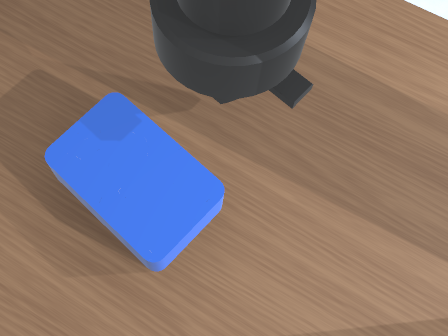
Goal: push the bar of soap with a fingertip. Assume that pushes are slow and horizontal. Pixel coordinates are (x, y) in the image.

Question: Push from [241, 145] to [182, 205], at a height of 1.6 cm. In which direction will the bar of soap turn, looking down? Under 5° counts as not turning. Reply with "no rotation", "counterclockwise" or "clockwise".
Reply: clockwise
